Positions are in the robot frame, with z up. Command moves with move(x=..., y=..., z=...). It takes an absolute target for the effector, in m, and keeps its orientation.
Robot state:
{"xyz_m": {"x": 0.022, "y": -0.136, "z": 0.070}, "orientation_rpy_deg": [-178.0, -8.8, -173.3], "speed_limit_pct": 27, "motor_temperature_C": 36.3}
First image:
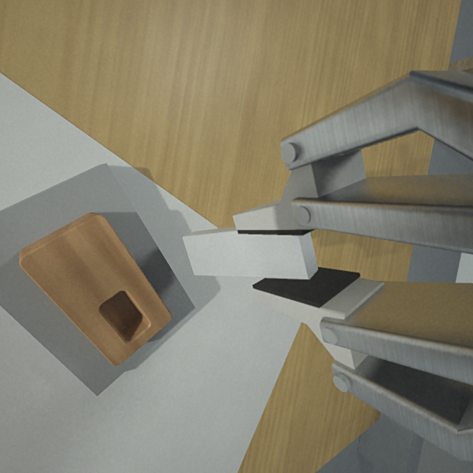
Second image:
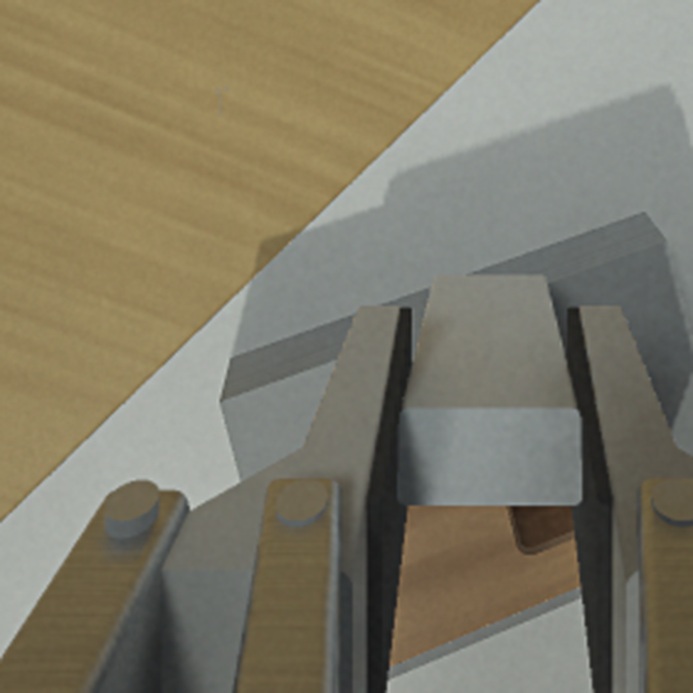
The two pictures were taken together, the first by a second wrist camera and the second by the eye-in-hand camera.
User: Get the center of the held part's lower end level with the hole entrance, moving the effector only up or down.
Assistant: move(x=0.022, y=-0.136, z=0.067)

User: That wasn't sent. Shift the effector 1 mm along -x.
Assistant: move(x=0.021, y=-0.136, z=0.070)

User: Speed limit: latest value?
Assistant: 27%
